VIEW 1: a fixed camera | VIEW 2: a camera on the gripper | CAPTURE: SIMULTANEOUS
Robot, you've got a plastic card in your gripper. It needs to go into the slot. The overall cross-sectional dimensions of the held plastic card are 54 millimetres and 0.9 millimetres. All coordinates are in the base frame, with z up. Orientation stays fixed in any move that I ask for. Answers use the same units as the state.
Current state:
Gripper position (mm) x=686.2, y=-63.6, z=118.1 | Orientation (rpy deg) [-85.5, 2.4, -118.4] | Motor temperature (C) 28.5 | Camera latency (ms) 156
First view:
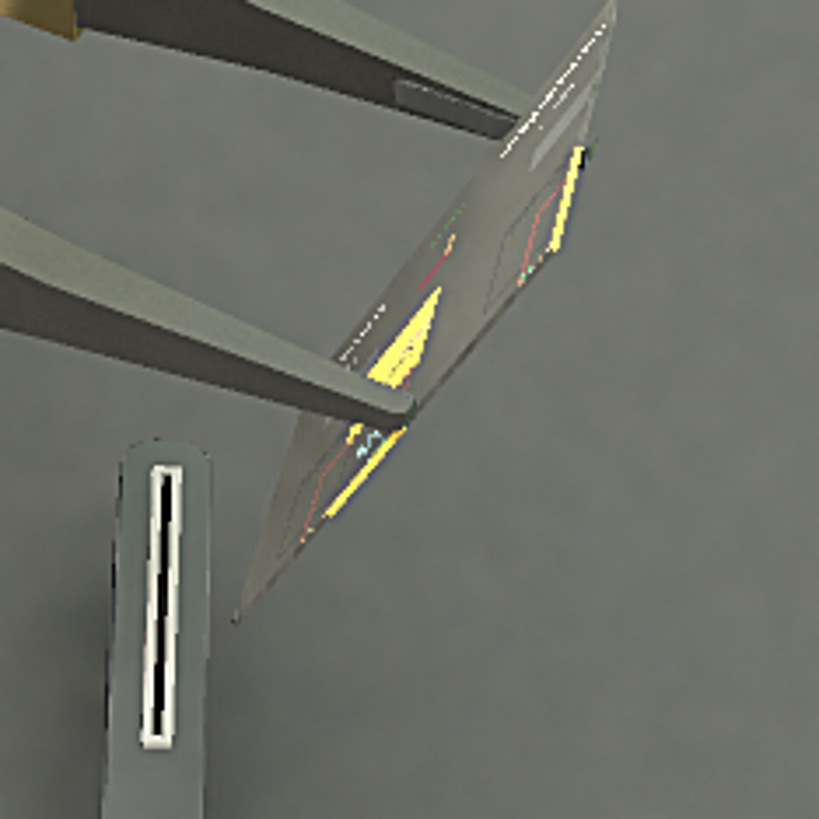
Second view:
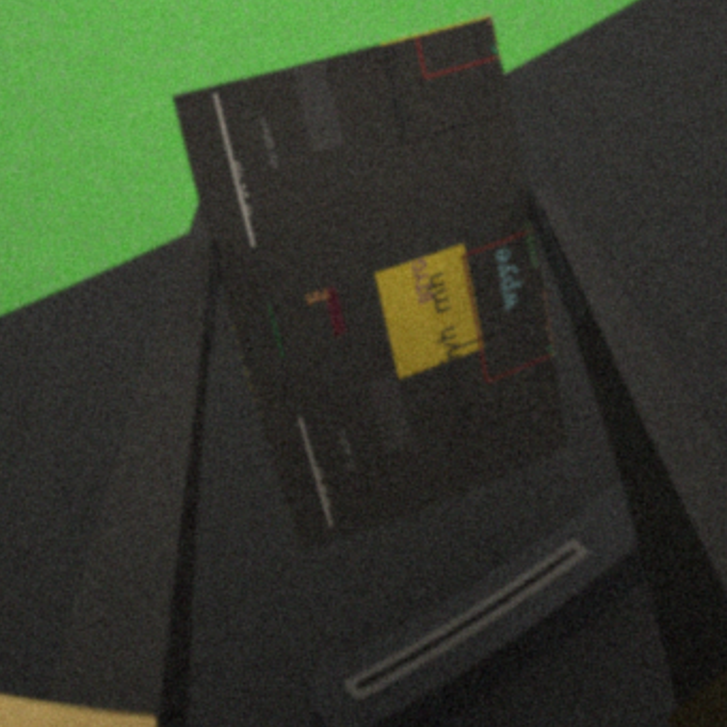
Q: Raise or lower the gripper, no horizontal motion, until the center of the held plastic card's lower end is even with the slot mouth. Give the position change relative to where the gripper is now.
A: x=0.0, y=0.0, z=-26.5
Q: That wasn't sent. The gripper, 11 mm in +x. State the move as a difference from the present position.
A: x=11.0, y=0.0, z=0.0
